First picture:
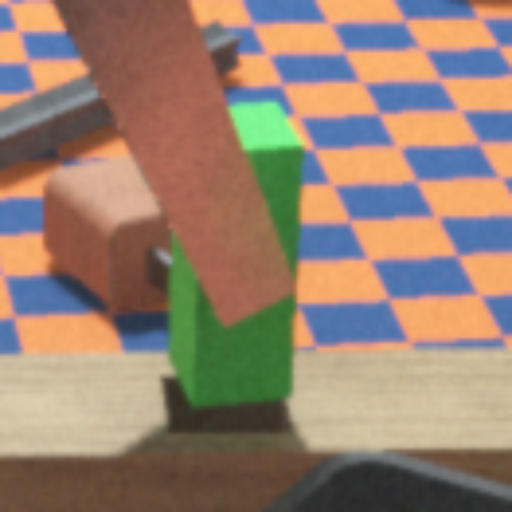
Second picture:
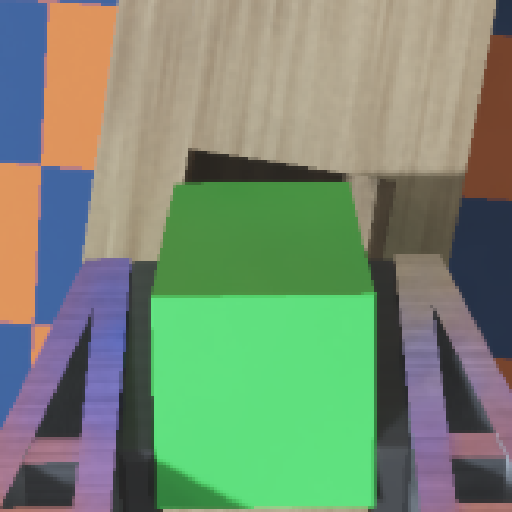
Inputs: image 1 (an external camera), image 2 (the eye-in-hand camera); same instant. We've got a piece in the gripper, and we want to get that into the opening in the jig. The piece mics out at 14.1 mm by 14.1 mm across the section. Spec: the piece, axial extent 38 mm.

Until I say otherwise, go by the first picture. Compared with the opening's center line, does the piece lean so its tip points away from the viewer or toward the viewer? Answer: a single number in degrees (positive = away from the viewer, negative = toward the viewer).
+1
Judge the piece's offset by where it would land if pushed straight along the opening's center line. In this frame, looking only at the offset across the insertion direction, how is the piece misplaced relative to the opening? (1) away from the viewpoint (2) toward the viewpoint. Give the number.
1
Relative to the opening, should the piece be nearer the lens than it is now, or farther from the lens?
Nearer
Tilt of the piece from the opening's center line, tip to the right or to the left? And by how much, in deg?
0°
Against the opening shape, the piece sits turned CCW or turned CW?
CCW
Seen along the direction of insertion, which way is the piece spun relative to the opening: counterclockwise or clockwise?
It's spun counterclockwise.
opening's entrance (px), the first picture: (226, 403)
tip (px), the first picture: (229, 378)
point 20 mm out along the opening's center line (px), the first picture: (230, 272)
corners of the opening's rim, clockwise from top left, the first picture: (160, 375), (281, 374), (294, 432), (169, 433)
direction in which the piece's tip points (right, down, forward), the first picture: [-0.06, 0.86, 0.51]
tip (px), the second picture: (262, 267)
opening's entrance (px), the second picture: (276, 265)
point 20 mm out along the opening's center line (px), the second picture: (272, 327)
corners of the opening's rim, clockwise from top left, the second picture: (189, 148), (396, 181), (361, 380), (158, 348)
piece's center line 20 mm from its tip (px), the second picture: (263, 330)
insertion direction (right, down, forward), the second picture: [0.01, -0.22, 0.97]
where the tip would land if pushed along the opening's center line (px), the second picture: (263, 258)
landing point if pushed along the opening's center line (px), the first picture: (229, 399)
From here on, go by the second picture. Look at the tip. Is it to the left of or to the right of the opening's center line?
left
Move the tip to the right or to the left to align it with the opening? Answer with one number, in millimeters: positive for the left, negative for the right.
-1.1
